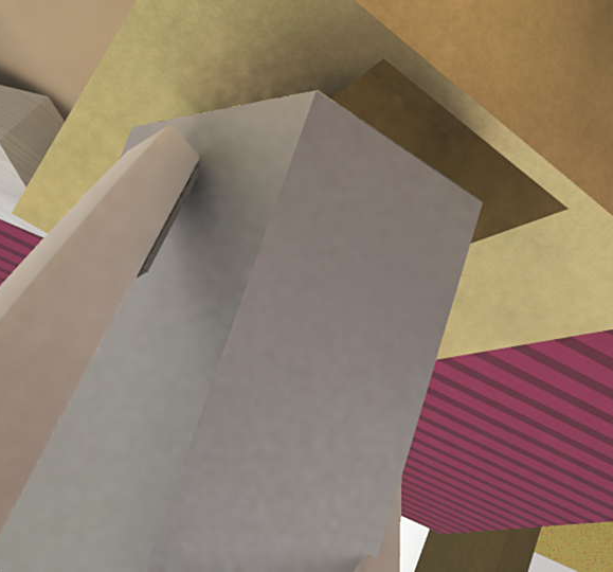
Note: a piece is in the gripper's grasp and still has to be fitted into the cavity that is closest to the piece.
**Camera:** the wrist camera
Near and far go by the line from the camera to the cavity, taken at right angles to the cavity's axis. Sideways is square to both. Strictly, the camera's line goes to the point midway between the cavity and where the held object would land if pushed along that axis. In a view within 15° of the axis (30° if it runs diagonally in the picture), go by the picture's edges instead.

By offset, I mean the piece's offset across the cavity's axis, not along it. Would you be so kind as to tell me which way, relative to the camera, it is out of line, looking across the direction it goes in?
Toward the camera
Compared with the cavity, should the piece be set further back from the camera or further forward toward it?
Further back
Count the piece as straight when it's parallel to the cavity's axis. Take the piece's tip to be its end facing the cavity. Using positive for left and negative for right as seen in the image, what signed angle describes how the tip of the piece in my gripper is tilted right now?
7.5°
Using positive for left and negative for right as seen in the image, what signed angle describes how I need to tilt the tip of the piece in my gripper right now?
-7.5°
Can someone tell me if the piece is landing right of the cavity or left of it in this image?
It's landing left of it.
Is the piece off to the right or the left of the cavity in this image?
The left
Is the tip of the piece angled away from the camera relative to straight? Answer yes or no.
no
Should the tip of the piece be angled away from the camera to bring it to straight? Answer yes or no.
yes
